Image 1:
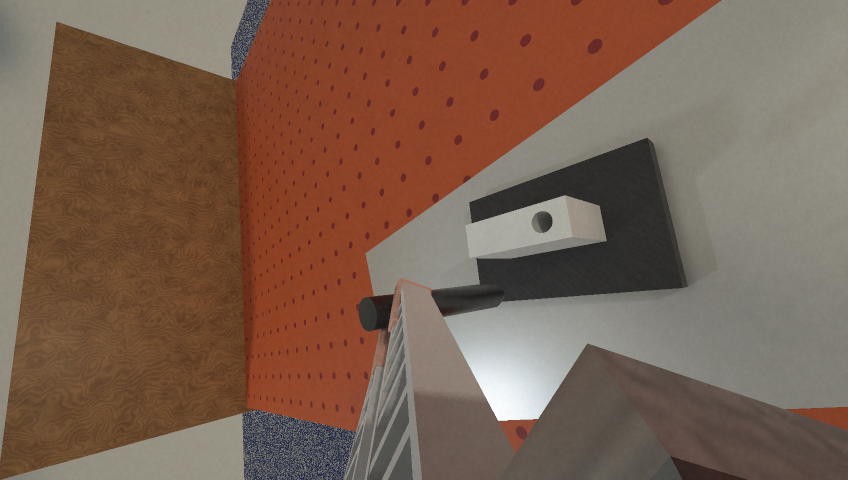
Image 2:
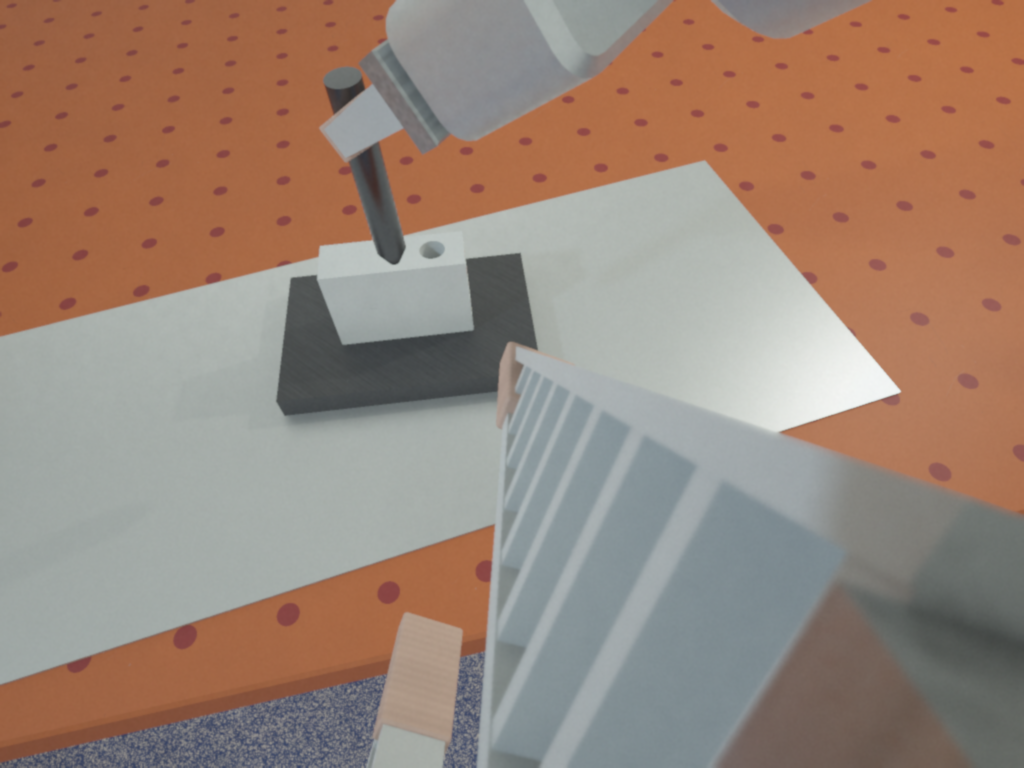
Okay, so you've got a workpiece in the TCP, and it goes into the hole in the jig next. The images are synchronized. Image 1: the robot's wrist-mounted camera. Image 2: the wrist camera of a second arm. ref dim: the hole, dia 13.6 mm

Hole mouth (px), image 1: x=541, y=222
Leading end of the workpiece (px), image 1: x=500, y=293
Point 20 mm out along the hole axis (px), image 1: x=524, y=219
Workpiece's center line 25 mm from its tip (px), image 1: x=471, y=298
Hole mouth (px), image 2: x=432, y=249
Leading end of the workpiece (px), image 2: x=394, y=260
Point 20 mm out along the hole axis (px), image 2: x=426, y=219
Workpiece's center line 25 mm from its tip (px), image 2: x=382, y=217
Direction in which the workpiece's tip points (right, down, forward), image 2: [0.06, 0.56, 0.83]
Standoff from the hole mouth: 33 mm
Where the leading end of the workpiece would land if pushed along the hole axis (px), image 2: x=406, y=310
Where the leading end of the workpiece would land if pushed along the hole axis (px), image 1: x=531, y=290
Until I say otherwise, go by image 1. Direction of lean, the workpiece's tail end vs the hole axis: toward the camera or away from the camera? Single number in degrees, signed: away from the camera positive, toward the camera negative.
1.0
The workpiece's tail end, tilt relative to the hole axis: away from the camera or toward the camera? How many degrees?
Away, 1.0°
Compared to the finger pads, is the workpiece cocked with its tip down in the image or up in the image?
Up
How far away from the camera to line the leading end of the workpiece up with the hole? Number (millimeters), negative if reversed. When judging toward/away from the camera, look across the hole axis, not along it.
-6
